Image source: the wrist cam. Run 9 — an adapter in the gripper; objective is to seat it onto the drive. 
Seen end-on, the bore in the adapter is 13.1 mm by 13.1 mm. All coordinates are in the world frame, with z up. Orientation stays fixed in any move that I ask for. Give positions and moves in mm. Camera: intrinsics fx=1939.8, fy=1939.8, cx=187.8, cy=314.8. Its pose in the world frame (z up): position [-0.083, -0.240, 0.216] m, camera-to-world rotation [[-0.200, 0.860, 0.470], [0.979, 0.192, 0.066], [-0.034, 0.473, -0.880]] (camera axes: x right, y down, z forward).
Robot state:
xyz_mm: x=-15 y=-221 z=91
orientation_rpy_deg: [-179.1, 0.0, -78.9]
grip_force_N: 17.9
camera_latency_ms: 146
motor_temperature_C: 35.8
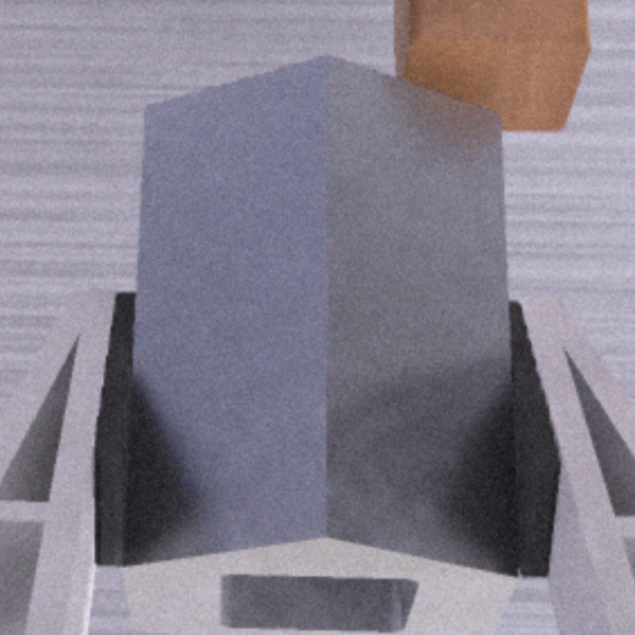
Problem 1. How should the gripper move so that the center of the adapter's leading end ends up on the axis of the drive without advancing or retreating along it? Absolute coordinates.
x=-23 y=-210 z=95
